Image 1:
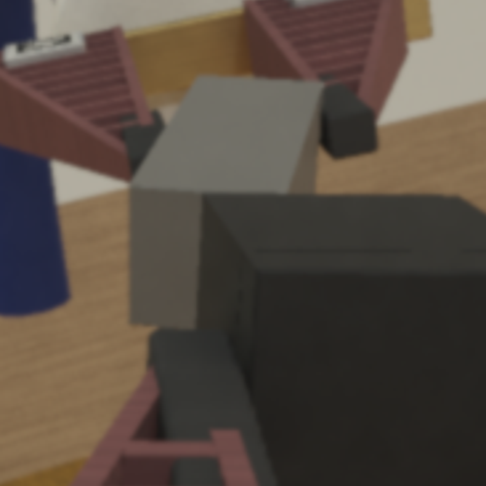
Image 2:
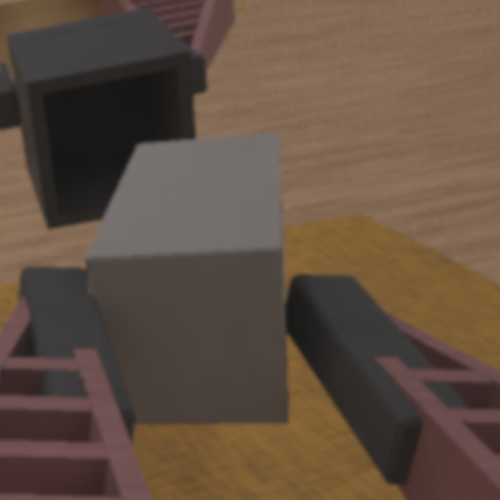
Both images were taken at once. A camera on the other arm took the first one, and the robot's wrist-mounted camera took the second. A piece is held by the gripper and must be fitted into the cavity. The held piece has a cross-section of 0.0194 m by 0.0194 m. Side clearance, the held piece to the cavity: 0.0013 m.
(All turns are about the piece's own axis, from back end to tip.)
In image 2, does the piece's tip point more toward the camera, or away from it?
Away
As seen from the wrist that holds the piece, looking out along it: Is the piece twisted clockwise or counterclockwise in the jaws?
Counterclockwise
